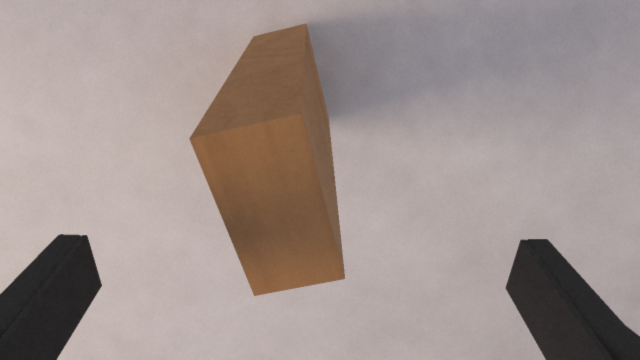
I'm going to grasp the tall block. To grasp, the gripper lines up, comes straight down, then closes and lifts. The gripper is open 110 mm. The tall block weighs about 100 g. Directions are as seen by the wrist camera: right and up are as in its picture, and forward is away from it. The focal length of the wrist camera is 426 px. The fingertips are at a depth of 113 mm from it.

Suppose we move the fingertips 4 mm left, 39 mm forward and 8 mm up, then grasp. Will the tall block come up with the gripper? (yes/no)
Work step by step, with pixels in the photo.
Open fingertips: (143, 217) and (452, 220)
Their height above the table: 93 mm
Way in: clear.
The fingers overlap it by 34 mm from their tips.
Width at the pads: 28 mm
Once gripped, the pads press on it about 5° from head-on.
Weight: about 100 g
Center of mass: (287, 124), 23 mm horizontally from the middle of where it's gripped
The pads can hold that.
Answer: yes
